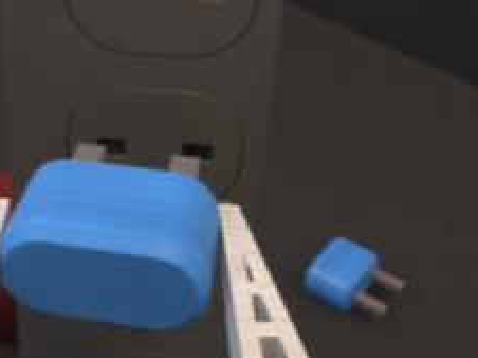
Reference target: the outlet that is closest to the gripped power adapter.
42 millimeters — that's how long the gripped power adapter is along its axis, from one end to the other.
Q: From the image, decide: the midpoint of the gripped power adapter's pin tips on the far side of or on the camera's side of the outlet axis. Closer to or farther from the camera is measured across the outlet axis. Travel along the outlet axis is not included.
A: Camera's side
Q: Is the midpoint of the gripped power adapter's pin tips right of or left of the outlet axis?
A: Left
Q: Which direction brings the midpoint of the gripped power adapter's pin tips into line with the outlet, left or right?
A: Right
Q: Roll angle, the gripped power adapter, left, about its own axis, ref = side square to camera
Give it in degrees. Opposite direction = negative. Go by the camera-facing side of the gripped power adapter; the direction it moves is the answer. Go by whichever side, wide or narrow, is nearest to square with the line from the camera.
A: 13
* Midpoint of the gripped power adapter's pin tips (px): [138, 156]
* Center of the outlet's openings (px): [153, 150]
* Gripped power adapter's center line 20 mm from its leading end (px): [121, 210]
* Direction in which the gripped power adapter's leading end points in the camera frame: [0.17, -0.45, 0.88]
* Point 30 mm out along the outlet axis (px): [144, 226]
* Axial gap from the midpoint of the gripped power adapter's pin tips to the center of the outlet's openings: 16.9 mm
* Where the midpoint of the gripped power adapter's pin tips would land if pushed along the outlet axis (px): [144, 117]
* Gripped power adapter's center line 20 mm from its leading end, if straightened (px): [130, 211]
